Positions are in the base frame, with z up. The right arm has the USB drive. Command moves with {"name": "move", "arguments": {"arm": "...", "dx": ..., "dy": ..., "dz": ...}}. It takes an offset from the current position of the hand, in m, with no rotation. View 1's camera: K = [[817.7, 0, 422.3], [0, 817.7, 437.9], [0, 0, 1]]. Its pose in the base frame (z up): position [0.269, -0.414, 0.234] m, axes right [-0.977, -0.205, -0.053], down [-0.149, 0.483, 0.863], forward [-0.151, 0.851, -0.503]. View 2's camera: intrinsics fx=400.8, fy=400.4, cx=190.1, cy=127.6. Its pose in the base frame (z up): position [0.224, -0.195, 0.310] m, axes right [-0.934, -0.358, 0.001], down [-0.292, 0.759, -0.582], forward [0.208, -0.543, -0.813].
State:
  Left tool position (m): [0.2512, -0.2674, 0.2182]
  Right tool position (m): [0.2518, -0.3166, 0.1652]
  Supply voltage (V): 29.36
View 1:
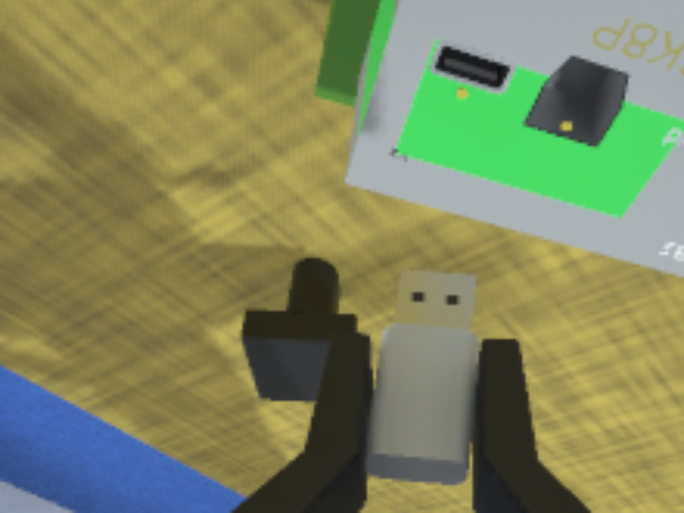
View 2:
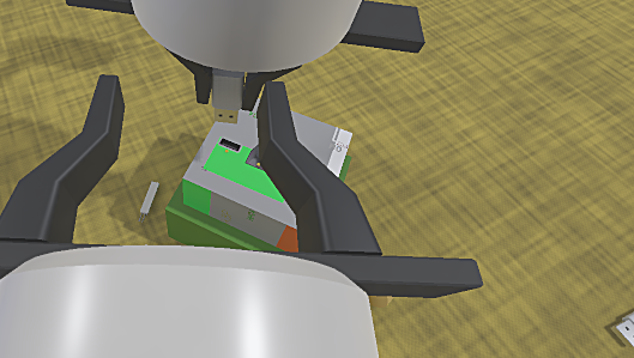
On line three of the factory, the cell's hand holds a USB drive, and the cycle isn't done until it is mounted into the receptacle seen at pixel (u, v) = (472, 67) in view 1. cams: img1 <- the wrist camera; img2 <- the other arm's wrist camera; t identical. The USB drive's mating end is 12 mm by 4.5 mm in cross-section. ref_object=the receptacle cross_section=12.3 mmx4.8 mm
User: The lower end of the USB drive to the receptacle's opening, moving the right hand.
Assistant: {"name": "move", "arguments": {"arm": "right", "dx": -0.0018, "dy": -0.0114, "dz": -0.0387}}
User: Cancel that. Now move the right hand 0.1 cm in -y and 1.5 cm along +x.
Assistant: {"name": "move", "arguments": {"arm": "right", "dx": 0.0150, "dy": -0.0010, "dz": 0.0000}}
